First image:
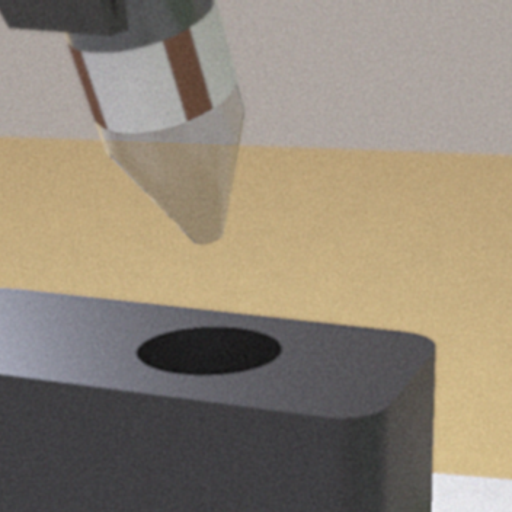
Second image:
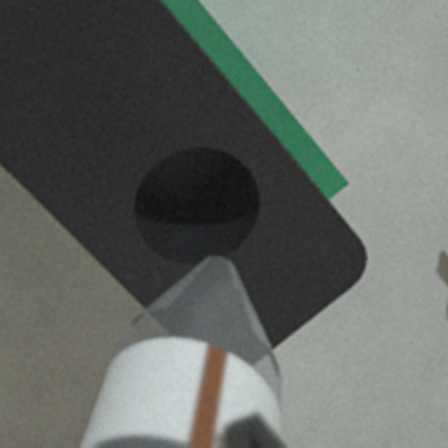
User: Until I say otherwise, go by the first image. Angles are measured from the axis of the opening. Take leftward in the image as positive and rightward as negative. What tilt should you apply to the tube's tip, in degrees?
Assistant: 13°
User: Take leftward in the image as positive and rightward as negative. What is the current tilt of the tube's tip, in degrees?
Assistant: -13°
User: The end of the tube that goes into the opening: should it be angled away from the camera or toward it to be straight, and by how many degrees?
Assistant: Toward the camera, 17°
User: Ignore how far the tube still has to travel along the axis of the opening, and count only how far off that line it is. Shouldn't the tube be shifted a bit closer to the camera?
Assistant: No
